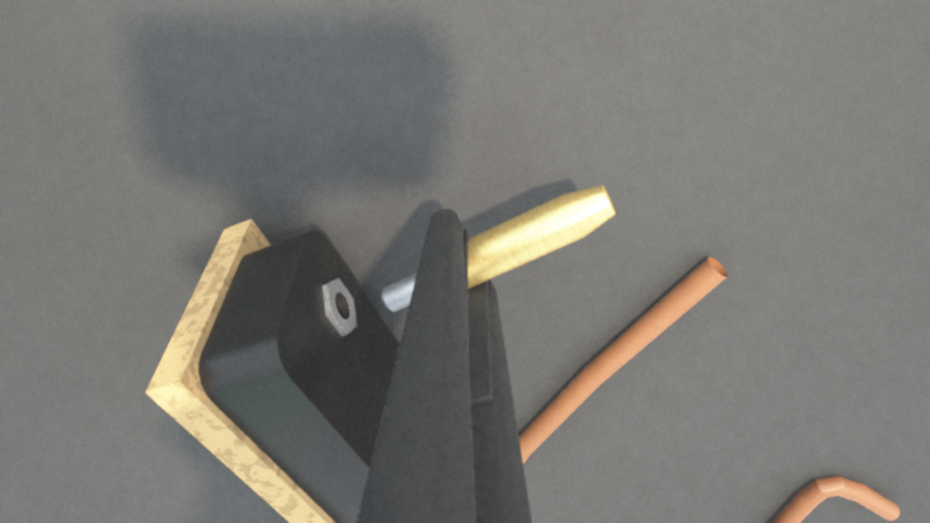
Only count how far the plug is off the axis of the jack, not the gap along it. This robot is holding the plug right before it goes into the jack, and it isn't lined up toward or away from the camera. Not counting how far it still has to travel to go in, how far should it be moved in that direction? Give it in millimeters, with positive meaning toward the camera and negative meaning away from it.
+2 mm
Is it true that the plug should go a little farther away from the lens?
No
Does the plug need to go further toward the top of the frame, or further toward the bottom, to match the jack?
Further toward the top
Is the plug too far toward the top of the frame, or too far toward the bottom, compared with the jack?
Too far toward the bottom
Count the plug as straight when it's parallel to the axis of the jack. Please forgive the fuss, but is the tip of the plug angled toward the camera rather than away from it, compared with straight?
No
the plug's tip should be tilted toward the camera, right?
yes
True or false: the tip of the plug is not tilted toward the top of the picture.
True
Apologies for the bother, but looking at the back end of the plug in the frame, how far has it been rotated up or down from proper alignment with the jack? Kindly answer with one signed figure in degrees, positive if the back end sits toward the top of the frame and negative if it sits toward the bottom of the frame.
+6.3°
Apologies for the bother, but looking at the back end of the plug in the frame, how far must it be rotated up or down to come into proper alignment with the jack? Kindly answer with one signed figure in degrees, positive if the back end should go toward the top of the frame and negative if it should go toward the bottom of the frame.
-6.3°
